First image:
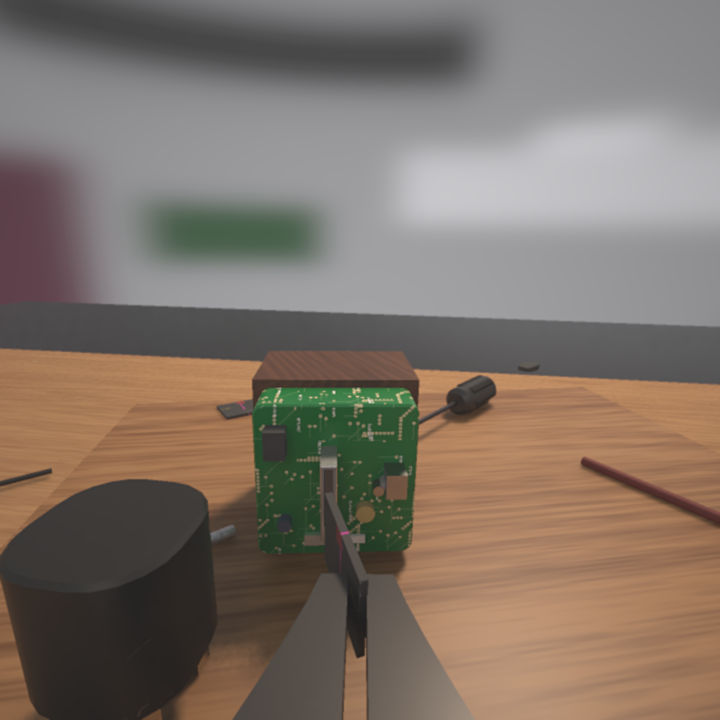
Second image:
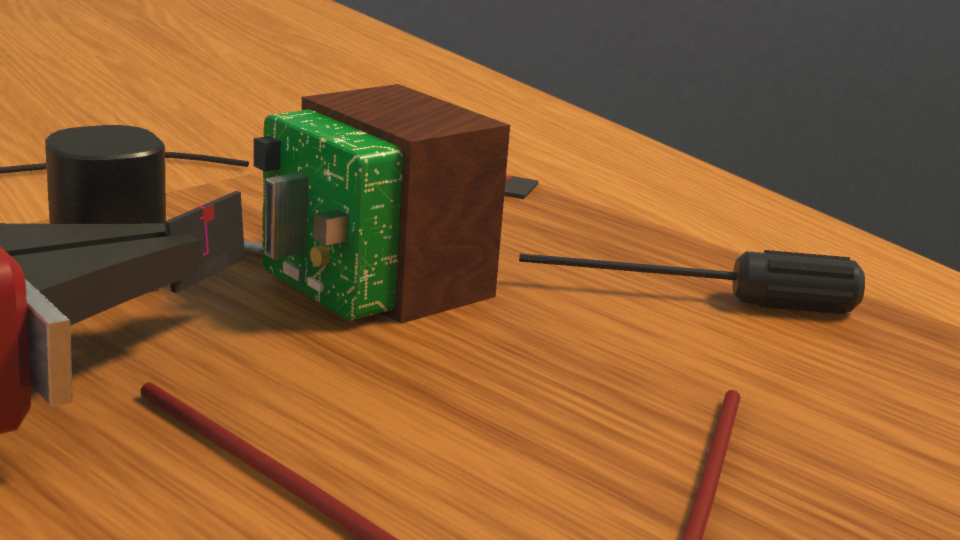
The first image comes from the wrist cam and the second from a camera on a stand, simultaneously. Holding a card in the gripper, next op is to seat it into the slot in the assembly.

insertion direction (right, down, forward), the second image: [0.75, -0.19, 0.64]
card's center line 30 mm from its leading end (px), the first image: (359, 613)
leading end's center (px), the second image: (241, 225)
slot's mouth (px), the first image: (328, 504)
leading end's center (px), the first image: (328, 526)
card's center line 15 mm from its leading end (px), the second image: (208, 239)
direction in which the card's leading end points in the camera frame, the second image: [0.55, -0.34, 0.76]
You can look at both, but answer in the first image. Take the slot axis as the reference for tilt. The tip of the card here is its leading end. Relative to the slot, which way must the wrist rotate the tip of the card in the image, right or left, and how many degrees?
Right, 15 degrees
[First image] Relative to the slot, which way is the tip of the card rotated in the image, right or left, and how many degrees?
Left, 15 degrees
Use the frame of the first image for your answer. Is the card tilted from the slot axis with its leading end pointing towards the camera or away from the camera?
towards
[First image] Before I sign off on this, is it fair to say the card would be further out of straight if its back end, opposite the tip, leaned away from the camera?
Yes
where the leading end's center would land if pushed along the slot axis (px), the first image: (328, 504)
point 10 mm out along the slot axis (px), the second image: (243, 224)
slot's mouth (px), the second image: (268, 219)
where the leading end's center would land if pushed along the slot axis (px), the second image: (268, 219)
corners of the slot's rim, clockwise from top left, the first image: (324, 470), (333, 470), (333, 537), (324, 537)
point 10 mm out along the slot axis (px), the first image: (328, 524)
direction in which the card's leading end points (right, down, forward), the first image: [-0.31, -0.33, 0.89]
